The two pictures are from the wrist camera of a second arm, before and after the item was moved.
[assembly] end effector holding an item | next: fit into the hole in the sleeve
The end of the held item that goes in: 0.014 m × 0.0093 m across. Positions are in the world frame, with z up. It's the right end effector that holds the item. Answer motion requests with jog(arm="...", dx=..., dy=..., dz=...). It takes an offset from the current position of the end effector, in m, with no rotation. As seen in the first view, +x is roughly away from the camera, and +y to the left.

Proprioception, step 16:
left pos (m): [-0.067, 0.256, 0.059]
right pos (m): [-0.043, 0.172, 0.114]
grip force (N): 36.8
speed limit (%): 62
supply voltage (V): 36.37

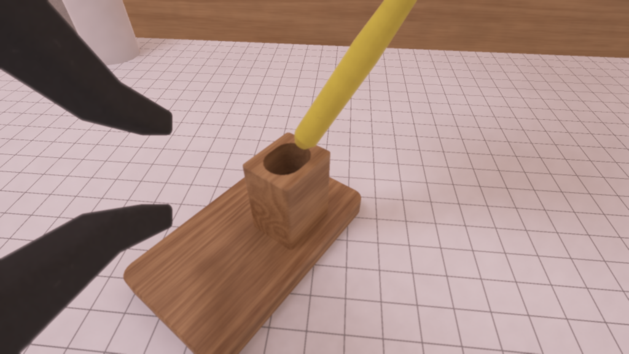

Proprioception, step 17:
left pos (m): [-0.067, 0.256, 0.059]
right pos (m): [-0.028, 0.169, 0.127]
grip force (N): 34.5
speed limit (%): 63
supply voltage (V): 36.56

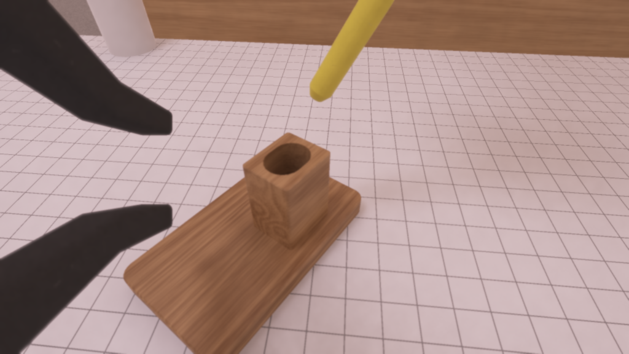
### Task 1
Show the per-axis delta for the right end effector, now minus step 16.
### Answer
[0.015, -0.003, 0.013]
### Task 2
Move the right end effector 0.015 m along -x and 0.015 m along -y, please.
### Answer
jog(arm="right", dx=-0.015, dy=-0.015, dz=0.000)
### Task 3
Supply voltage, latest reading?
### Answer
36.56 V
